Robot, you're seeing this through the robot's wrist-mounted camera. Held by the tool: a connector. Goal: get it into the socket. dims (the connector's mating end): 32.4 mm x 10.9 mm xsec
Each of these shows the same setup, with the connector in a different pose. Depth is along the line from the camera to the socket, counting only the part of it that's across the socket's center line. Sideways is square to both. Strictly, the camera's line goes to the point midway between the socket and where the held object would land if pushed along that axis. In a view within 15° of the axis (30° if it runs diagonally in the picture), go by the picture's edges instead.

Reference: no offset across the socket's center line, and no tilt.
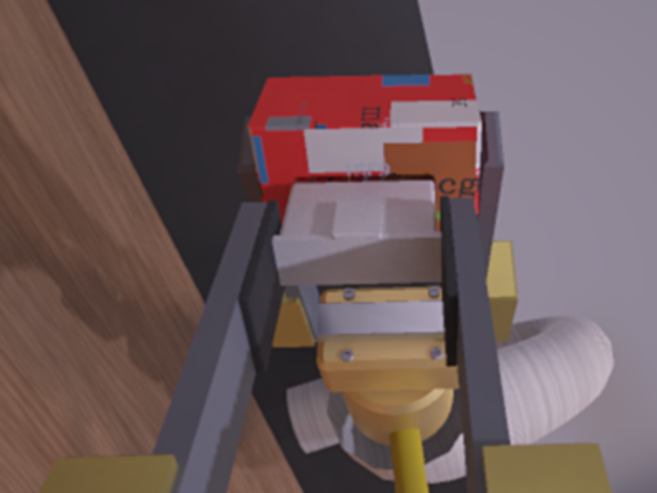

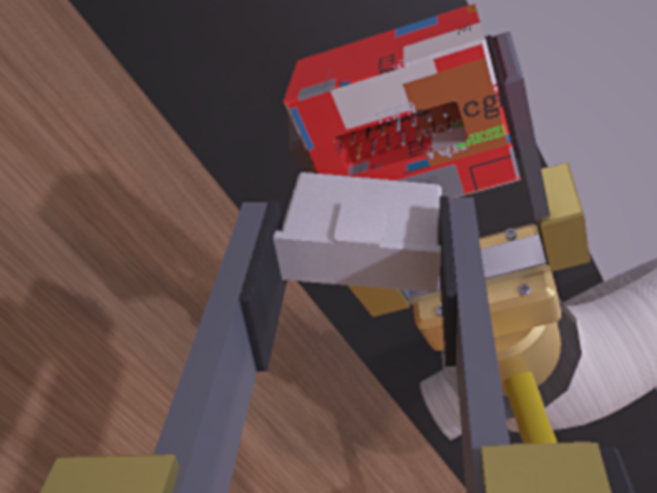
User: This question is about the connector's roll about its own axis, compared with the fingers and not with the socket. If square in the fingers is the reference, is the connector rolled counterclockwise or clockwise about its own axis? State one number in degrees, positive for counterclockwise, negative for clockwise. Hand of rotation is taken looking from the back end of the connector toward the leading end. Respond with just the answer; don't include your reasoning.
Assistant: -5
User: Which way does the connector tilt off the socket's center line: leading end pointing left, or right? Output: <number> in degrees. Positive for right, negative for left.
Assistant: 4
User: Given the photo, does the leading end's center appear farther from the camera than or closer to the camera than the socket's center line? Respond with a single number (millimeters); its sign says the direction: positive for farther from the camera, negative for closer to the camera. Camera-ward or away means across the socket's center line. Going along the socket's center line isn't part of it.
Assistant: 3.7
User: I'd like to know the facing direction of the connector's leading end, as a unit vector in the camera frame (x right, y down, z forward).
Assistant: [0.05, -0.70, 0.71]
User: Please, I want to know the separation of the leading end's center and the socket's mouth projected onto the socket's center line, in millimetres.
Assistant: 23.6

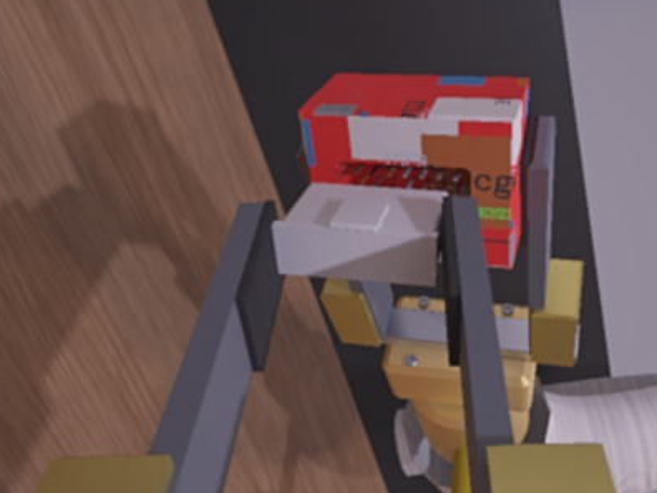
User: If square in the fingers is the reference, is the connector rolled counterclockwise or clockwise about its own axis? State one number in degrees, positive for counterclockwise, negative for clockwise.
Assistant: -1
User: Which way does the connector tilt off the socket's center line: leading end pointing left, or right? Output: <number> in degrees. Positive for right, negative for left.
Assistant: -2
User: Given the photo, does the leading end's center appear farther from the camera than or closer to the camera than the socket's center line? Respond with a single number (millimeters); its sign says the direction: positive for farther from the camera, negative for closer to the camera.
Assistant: 3.1
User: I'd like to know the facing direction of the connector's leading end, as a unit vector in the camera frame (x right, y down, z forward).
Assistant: [0.15, -0.52, 0.84]
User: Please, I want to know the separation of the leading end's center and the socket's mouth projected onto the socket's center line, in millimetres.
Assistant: 8.9

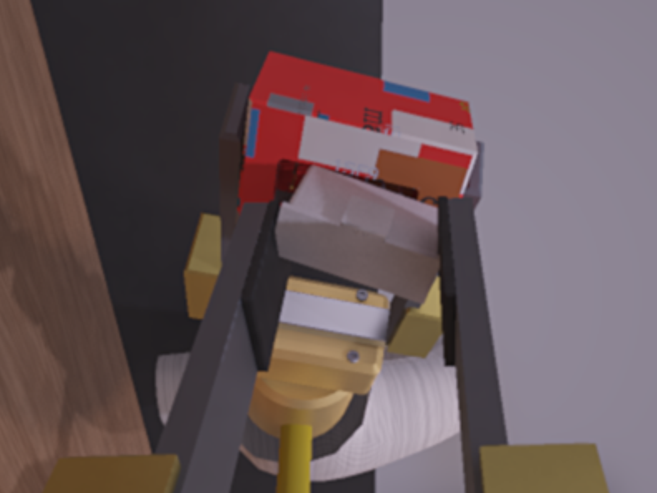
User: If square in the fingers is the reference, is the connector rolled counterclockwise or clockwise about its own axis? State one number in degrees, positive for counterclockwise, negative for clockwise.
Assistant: -20
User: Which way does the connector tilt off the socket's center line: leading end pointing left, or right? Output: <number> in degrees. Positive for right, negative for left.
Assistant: 7
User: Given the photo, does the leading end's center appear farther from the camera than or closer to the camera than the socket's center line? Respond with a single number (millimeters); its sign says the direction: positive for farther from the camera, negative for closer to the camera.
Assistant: 0.9
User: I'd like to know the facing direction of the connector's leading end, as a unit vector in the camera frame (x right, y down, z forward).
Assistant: [0.08, -0.54, 0.84]
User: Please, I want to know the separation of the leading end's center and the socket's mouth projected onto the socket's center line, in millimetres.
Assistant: 2.5

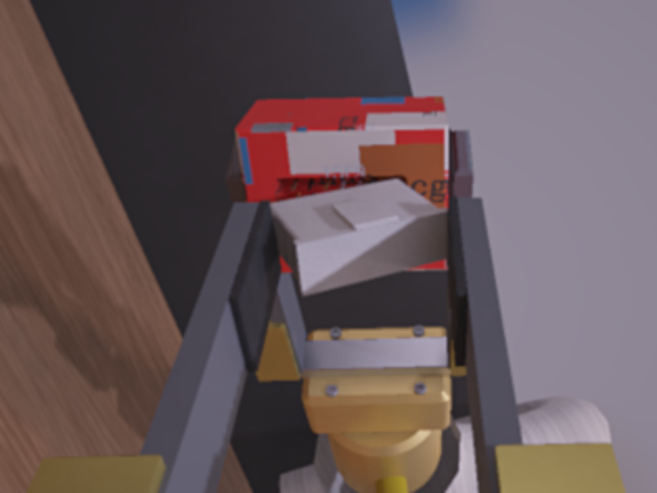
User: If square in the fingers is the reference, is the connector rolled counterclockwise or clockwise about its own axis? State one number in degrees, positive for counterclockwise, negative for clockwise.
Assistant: 0
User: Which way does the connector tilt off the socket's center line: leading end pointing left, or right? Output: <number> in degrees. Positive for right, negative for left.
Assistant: -25
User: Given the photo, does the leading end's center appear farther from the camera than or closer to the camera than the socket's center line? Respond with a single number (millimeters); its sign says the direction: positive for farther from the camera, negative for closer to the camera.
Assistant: -2.2
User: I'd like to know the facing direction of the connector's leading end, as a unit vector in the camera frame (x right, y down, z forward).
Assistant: [-0.46, -0.44, 0.77]
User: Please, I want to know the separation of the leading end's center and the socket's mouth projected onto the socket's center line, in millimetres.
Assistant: 14.1

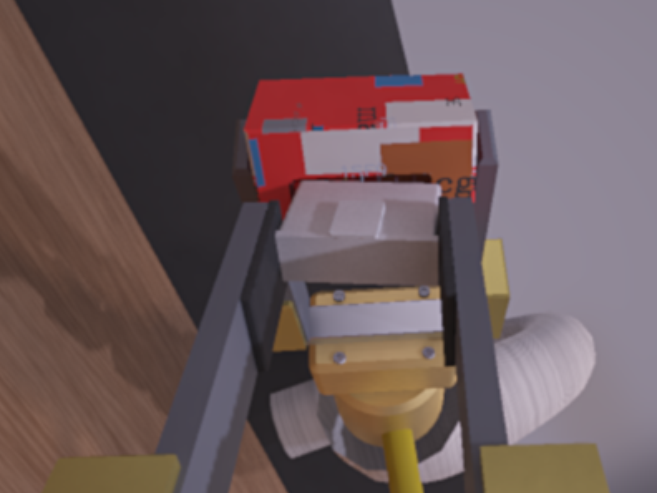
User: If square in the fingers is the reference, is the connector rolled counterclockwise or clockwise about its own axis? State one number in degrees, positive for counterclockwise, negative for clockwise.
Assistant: 0
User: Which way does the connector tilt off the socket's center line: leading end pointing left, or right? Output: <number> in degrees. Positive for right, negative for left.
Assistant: 8
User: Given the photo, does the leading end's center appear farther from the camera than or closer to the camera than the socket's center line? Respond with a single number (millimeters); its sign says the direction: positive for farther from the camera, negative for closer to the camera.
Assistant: -0.3
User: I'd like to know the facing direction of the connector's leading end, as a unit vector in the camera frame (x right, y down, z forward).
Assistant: [0.07, -0.62, 0.78]
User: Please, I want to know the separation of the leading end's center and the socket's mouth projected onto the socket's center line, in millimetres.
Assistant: 2.4

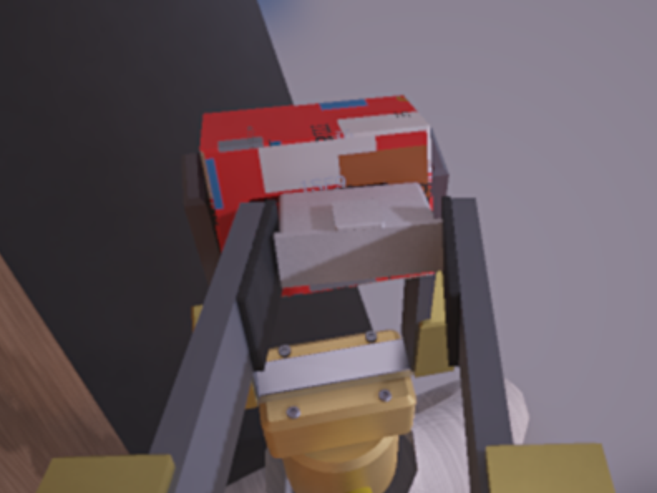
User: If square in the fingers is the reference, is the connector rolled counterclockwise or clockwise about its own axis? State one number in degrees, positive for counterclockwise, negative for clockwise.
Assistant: 0
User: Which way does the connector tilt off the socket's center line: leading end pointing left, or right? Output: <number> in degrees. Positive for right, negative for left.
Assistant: 4
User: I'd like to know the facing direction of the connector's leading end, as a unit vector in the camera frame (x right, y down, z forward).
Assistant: [-0.18, -0.50, 0.85]
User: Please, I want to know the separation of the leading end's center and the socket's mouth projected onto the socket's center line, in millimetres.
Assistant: 2.0

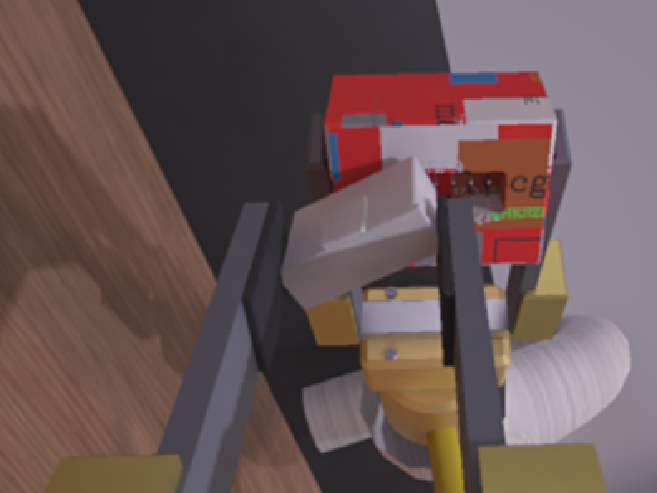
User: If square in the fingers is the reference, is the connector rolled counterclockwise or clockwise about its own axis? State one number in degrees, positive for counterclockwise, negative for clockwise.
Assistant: 27
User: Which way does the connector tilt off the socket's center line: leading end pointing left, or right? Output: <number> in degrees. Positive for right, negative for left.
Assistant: 0
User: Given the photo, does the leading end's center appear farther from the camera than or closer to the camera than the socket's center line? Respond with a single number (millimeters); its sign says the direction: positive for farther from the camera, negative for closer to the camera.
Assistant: 1.1
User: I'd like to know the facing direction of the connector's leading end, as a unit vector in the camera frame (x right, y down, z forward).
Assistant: [-0.03, -0.63, 0.78]
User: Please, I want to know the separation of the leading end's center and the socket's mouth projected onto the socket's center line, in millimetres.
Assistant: 2.1
